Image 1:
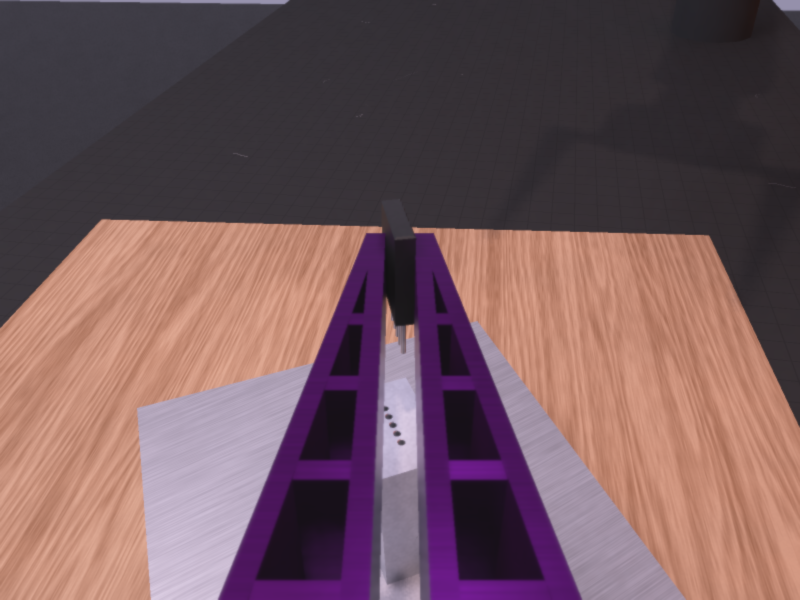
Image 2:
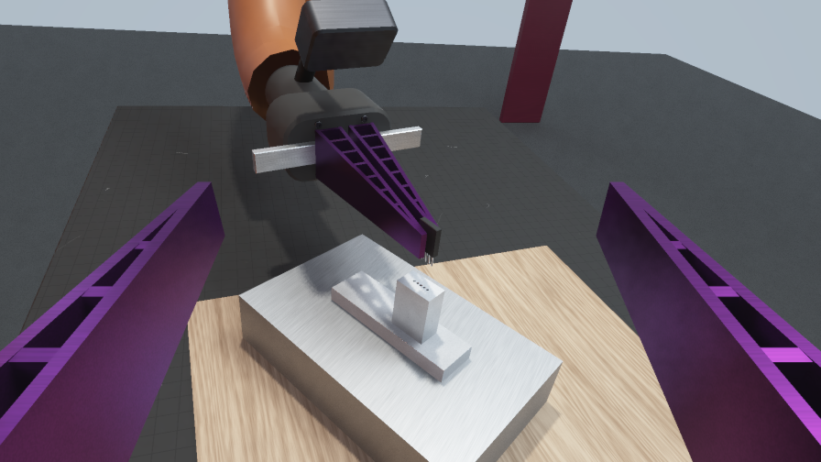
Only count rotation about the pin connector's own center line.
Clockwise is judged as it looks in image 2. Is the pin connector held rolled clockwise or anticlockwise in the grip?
Anticlockwise
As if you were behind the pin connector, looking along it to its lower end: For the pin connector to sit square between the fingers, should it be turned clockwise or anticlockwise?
Clockwise
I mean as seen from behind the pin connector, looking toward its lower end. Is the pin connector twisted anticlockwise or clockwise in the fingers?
Anticlockwise
